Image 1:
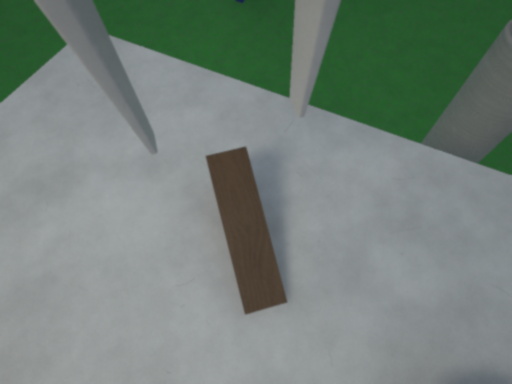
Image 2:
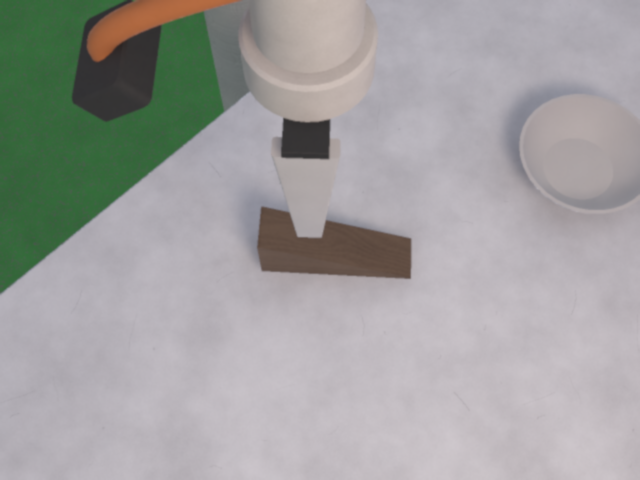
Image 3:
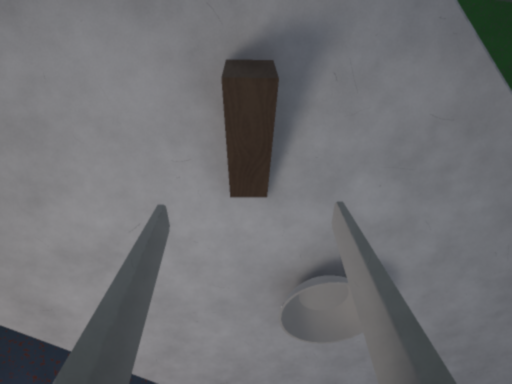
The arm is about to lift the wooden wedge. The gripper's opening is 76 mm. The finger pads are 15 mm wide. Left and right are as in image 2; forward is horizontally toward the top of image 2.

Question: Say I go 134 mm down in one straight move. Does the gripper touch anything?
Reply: Yes.
